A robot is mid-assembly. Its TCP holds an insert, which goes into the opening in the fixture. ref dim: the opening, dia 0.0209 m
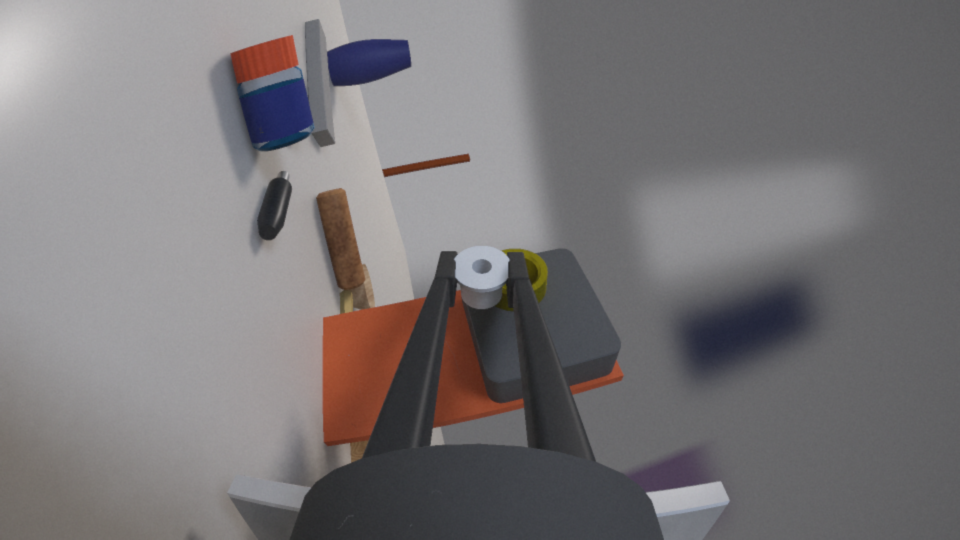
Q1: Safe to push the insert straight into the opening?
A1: Not yet. Tilt the insert's rear end 4° left and 2° to the far side, pivoting on its leading end. Shift the insert 15 mm right and 13 mm to the far side. Then slide it straight in.

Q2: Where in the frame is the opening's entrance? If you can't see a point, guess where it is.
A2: (514, 270)

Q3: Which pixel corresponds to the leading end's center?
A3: (481, 292)

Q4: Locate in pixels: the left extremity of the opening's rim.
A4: (491, 271)

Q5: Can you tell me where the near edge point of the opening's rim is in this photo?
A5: (516, 287)

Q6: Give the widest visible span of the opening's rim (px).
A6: 47 px

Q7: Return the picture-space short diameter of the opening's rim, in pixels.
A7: 33 px

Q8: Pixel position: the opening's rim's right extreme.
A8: (538, 269)

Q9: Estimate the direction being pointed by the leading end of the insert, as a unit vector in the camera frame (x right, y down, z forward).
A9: [-0.01, 0.68, 0.73]

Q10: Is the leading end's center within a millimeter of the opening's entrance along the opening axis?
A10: yes

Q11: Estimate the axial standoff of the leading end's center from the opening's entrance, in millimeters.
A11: 1 mm

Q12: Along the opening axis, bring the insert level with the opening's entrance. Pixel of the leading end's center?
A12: (481, 294)

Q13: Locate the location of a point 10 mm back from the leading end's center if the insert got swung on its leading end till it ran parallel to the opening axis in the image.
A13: (480, 276)
